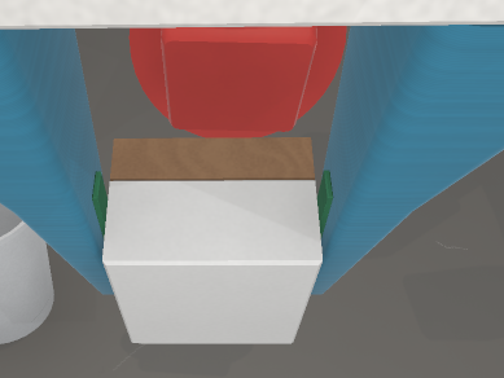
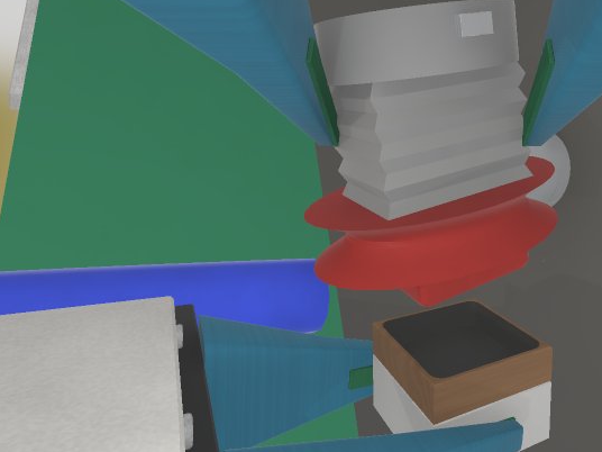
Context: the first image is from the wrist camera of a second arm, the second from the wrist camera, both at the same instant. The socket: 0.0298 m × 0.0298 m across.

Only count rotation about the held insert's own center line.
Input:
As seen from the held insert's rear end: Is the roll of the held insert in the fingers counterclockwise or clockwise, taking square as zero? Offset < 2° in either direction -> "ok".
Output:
counterclockwise

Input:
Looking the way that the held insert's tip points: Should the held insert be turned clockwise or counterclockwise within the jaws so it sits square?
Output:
clockwise

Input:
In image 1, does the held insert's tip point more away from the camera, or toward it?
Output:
toward

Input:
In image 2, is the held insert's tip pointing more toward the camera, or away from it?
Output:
away
